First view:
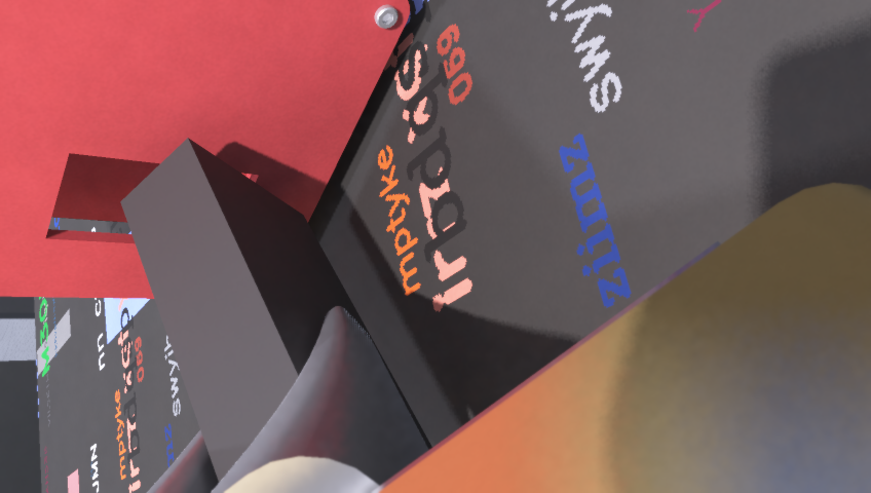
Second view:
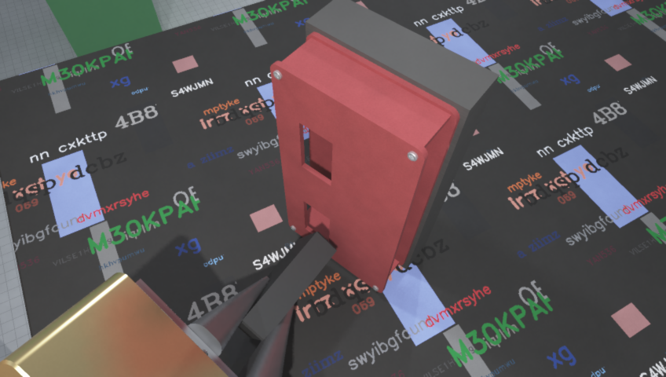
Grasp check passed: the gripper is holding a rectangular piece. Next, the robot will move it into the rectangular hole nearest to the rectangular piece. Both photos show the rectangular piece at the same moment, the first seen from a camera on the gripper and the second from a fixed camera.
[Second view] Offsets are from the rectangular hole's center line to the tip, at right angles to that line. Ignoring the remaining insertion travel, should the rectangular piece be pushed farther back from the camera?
No.

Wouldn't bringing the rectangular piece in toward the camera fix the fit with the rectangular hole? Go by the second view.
Yes

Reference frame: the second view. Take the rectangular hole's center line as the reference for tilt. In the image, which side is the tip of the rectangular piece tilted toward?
Left

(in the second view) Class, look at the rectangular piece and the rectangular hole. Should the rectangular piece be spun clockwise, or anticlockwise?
anticlockwise

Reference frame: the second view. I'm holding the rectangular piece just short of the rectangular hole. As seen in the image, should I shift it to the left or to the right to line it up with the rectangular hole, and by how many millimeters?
To the left, 10 mm

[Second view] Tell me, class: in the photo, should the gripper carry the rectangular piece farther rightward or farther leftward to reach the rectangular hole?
It should carry it farther leftward.
